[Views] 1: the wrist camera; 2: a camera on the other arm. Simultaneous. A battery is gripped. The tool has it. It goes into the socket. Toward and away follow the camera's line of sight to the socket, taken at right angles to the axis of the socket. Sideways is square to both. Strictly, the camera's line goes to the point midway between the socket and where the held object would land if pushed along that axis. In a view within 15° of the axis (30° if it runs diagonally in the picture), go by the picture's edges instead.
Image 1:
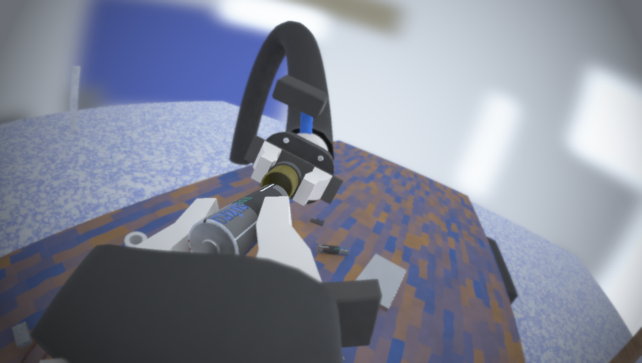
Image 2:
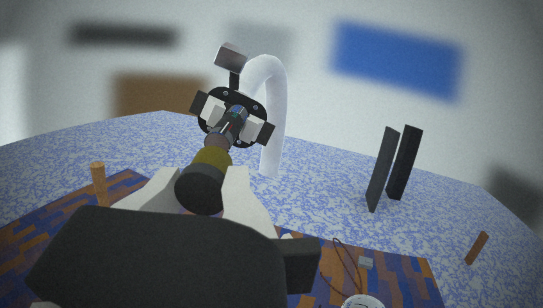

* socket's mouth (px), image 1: (276, 187)
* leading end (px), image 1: (273, 200)
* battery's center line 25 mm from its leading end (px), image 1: (256, 213)
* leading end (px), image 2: (216, 144)
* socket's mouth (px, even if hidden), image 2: (213, 163)
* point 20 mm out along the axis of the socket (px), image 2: (220, 147)
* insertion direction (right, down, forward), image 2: [0.02, 0.45, -0.89]
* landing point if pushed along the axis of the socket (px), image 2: (207, 162)
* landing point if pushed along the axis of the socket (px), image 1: (281, 189)
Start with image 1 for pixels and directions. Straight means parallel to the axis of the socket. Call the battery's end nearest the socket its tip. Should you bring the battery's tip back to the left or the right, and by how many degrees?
The left, 4°
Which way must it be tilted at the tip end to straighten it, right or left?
left
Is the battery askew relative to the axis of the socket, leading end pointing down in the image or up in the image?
down
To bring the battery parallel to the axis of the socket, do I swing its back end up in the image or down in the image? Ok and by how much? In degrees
4 degrees down
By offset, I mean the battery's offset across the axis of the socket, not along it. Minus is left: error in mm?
3.2 mm
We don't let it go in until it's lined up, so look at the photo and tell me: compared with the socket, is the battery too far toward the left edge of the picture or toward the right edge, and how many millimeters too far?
Toward the right edge, 3.2 mm
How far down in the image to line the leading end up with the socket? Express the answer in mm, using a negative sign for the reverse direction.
-1.4
